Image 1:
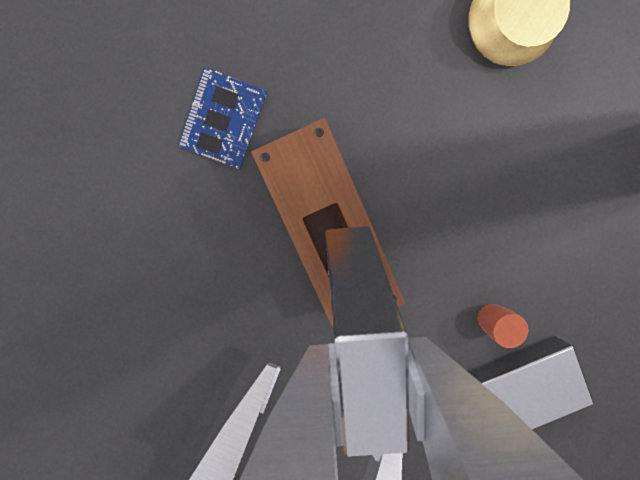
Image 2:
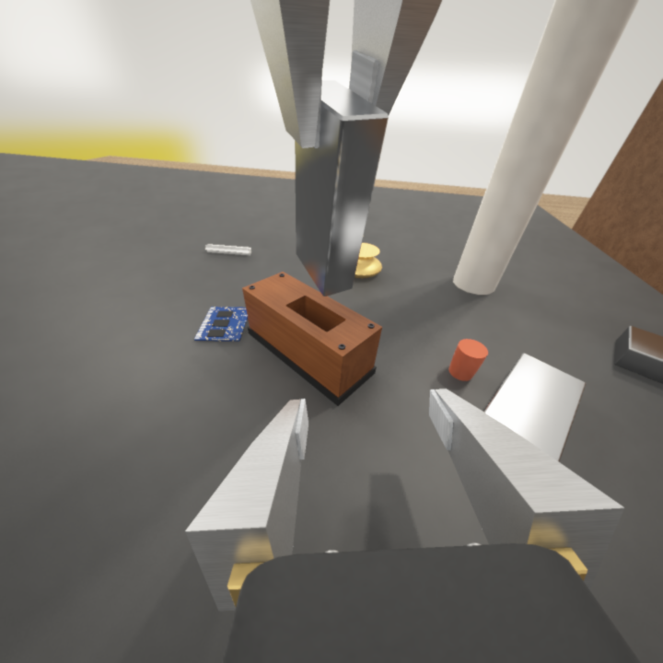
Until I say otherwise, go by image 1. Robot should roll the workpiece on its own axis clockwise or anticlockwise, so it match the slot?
anticlockwise
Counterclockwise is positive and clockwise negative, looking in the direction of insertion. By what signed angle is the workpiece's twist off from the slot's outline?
-19.0°
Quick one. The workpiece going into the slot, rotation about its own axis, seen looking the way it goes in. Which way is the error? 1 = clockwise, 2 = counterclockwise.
1
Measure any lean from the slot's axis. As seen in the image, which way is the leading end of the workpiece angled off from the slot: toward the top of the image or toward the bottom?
top
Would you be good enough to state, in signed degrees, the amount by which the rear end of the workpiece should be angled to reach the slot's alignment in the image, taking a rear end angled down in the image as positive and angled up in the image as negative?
-13.5°
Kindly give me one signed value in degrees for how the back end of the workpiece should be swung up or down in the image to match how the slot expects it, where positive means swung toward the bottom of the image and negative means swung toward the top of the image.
-13.5°
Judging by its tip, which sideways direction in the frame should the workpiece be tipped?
Left
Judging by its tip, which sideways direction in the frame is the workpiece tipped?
Right
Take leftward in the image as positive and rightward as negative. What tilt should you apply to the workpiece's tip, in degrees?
2.4°
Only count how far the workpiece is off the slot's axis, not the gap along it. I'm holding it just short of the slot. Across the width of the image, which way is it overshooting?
To the right.
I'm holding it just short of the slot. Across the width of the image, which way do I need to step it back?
To the left.
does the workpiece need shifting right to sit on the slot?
no
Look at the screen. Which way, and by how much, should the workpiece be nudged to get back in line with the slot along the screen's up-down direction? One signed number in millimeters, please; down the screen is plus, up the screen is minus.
-5 mm
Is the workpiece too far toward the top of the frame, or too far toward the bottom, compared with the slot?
Too far toward the bottom
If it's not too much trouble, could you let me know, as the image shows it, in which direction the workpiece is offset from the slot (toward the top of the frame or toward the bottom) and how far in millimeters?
Toward the bottom of the frame, 5 mm
